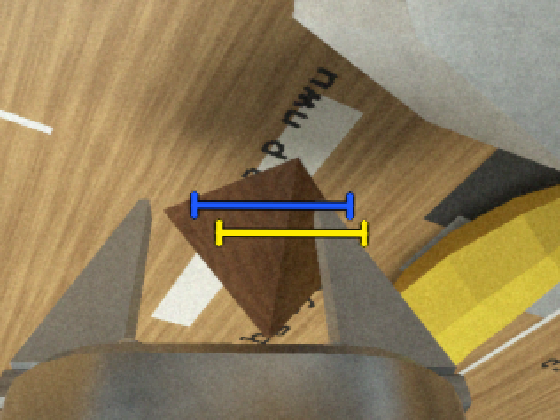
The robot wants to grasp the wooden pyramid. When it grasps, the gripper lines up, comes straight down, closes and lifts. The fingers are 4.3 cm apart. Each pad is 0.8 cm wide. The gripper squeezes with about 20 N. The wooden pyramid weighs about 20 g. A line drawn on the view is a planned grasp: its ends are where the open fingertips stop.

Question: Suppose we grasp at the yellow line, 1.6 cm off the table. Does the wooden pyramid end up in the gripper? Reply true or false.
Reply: false
